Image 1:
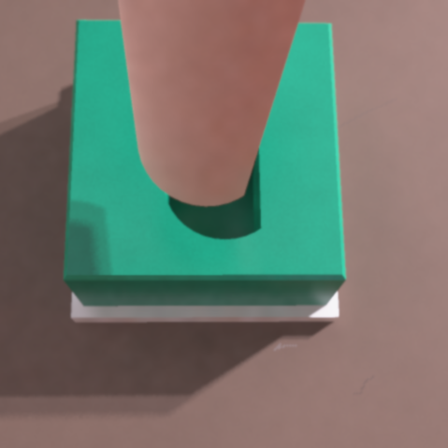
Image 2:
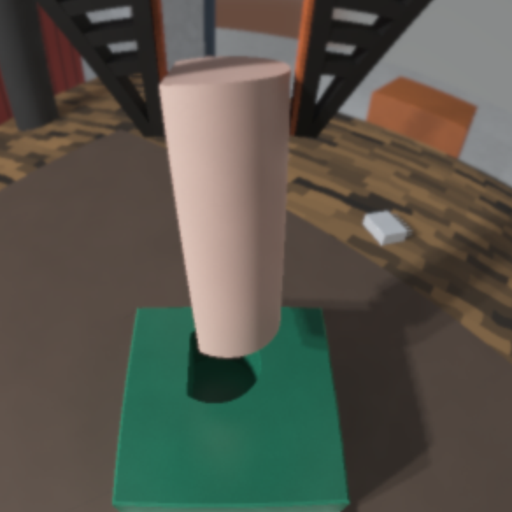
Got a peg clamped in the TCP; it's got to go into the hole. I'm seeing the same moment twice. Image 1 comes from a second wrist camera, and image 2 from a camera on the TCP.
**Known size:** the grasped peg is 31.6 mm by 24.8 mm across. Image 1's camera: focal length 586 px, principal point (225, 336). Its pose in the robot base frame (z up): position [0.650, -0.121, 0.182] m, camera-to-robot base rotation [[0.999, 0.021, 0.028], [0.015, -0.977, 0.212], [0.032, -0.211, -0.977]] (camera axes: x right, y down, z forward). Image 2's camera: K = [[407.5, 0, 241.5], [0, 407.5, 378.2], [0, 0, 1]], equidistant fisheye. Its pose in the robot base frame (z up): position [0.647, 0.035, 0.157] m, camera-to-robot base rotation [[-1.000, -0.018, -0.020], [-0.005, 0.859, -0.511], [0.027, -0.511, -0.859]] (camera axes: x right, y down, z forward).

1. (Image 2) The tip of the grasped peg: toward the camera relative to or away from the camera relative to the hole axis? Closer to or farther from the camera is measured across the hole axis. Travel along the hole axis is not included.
away
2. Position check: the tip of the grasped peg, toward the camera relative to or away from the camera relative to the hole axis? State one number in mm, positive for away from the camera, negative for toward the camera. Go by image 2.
1.3
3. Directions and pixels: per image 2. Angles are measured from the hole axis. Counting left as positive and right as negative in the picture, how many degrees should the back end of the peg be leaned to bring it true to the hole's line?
-2.9°
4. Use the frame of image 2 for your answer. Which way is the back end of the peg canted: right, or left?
It's canted left.
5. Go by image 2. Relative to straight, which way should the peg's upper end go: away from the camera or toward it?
Its upper end should go toward the camera.
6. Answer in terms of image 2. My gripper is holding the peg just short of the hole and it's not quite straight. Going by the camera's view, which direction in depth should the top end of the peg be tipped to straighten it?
Toward the camera
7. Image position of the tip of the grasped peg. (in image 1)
(205, 141)
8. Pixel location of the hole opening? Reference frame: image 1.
(224, 182)
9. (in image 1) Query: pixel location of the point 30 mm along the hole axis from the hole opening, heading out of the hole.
(228, 120)
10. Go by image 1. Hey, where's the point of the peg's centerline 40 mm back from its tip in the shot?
(217, 32)
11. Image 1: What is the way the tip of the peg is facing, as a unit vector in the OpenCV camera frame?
[-0.09, 0.13, 0.99]
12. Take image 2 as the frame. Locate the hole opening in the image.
(215, 362)
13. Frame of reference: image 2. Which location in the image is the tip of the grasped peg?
(230, 318)
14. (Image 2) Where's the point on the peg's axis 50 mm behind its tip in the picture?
(219, 173)
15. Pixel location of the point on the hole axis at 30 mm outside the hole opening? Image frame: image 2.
(212, 308)
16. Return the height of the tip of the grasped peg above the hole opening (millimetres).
23.5 mm
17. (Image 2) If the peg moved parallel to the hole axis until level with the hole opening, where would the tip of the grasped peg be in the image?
(229, 359)
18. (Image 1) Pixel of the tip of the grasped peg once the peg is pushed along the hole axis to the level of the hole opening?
(205, 187)
